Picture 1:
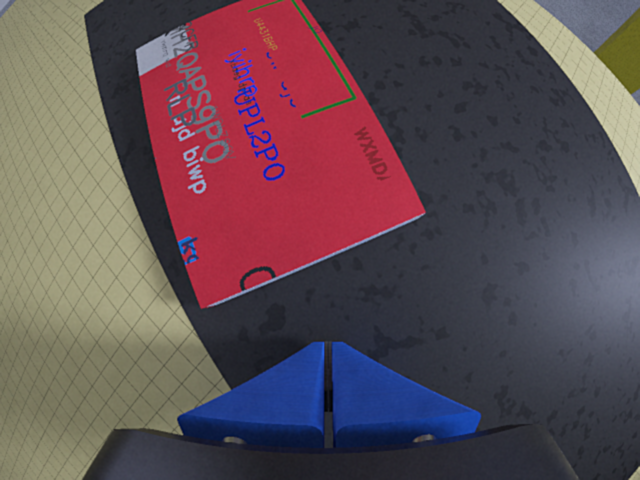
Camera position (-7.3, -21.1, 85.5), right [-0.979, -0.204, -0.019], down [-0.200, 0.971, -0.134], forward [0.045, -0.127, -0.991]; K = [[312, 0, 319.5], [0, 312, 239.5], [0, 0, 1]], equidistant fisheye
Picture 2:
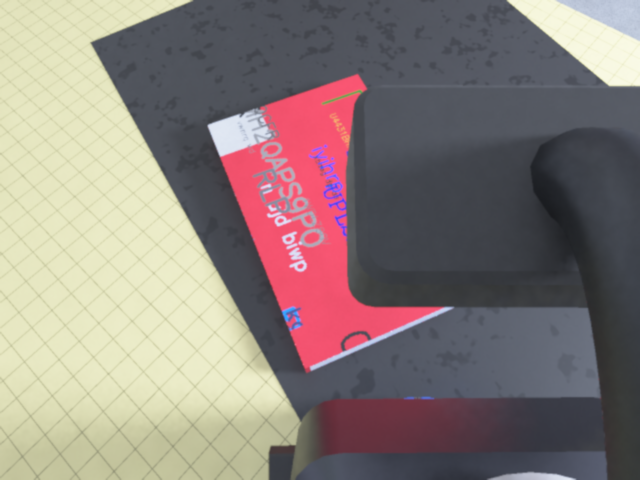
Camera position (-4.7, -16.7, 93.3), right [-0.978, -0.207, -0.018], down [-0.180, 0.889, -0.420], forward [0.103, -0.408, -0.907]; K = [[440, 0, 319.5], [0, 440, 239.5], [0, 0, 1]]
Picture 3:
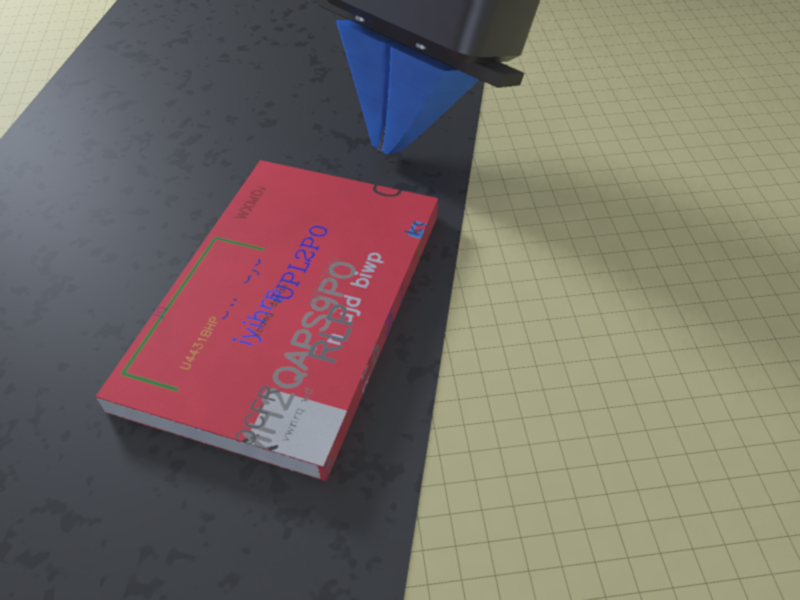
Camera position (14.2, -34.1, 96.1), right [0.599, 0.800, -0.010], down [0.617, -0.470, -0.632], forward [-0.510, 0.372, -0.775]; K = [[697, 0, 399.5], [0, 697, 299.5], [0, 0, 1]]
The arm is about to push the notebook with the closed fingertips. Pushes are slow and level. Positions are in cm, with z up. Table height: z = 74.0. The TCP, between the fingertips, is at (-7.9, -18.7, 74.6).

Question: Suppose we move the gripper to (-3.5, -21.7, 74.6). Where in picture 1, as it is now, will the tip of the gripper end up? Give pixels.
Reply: (226, 243)

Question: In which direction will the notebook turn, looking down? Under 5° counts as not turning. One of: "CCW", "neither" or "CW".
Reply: CW

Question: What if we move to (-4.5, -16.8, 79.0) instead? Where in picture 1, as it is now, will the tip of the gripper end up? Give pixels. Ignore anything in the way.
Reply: (178, 427)

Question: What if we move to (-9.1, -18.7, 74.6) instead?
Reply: (362, 358)

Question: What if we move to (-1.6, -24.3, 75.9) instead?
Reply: (186, 156)
